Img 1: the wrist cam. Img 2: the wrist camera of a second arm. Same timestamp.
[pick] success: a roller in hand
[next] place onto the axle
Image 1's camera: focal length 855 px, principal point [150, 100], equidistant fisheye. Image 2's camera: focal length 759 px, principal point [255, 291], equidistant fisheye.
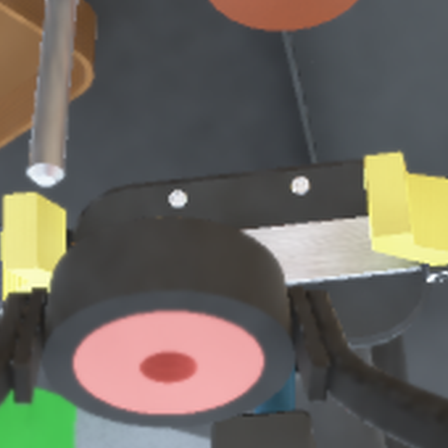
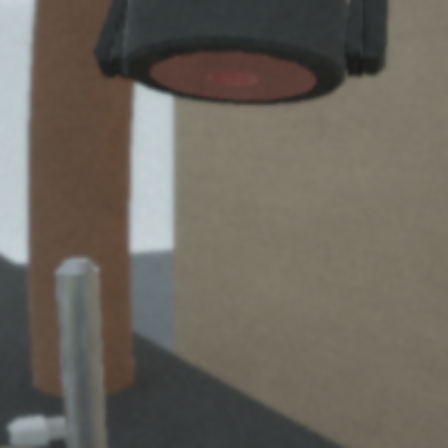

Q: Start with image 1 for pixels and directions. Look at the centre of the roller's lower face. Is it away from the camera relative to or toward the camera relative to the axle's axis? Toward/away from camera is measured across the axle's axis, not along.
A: toward

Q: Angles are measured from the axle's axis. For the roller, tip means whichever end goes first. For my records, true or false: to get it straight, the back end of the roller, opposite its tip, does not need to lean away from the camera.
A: False

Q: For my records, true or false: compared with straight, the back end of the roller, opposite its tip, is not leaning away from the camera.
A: True

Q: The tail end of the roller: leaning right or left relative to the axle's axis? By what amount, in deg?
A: 1° left

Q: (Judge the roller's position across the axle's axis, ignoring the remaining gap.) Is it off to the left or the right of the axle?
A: right

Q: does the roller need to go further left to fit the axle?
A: yes

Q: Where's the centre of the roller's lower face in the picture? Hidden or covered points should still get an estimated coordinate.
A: [167, 292]

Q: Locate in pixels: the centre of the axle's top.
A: [45, 180]

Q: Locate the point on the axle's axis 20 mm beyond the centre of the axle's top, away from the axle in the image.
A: [37, 282]

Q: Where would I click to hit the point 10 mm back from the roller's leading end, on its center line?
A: [168, 348]

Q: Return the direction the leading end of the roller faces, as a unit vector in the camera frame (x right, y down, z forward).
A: [0.00, -0.63, 0.78]

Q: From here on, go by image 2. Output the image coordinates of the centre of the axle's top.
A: [77, 260]

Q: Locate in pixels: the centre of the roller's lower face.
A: [233, 78]

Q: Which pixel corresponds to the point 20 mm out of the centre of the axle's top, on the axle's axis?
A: [74, 127]

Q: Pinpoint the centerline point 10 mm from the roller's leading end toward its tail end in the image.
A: [237, 18]

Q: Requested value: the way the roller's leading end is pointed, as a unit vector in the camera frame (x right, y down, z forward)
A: [-0.05, 1.00, -0.01]

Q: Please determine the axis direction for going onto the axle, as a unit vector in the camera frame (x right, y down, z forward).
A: [-0.01, 0.98, 0.21]

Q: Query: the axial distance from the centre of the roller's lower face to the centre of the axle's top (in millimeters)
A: 27.4

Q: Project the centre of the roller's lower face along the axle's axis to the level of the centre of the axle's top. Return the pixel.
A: [232, 253]

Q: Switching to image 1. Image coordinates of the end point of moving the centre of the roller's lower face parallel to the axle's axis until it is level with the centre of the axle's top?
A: [165, 141]

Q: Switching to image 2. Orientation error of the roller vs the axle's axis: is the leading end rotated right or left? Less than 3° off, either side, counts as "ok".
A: left

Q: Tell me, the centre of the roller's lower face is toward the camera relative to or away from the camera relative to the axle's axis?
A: away

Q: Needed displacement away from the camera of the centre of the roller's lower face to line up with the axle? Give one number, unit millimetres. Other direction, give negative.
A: -4.6
